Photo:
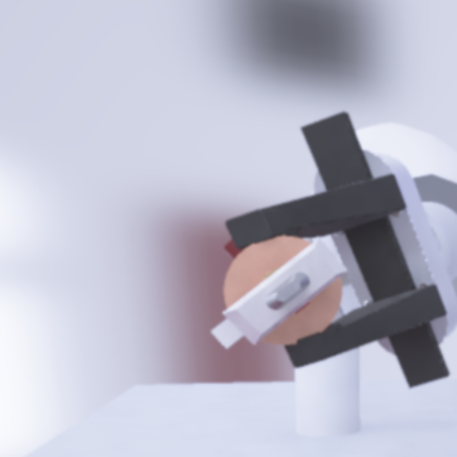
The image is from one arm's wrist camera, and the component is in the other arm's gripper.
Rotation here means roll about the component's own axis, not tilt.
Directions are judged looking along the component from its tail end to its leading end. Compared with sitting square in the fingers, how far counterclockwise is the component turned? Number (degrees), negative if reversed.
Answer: -19

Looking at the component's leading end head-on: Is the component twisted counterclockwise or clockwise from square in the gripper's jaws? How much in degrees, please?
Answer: 19° counterclockwise
